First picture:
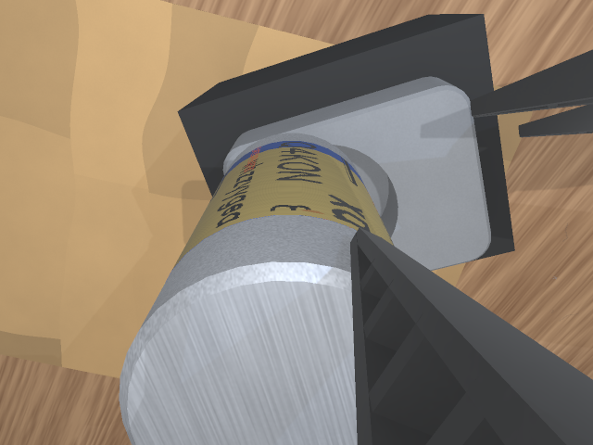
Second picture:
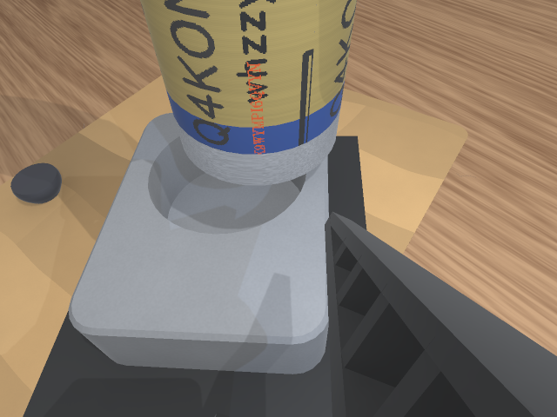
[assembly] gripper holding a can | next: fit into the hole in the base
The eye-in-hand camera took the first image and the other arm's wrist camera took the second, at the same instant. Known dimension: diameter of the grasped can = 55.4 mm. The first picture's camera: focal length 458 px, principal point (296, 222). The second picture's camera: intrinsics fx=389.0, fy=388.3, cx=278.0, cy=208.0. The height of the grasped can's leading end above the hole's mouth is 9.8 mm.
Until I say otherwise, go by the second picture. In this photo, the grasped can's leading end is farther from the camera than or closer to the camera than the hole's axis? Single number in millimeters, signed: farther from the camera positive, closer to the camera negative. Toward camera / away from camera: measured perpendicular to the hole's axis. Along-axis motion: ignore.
+8
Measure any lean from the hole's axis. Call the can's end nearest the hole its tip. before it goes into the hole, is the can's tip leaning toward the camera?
no
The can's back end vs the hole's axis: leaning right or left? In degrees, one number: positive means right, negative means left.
+2
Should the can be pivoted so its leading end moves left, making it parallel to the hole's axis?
No
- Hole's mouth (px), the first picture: (326, 214)
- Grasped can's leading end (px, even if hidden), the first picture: (292, 204)
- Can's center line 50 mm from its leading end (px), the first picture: (290, 263)
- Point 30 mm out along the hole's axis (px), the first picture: (328, 248)
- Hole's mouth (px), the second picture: (227, 169)
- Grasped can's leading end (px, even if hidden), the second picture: (259, 129)
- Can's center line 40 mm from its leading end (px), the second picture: (252, 21)
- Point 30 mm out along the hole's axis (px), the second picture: (212, 100)
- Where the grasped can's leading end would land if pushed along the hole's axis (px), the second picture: (261, 150)
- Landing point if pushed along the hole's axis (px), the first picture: (293, 195)
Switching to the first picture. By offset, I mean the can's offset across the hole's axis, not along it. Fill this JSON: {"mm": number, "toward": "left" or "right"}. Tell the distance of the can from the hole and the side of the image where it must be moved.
{"mm": 14, "toward": "right"}
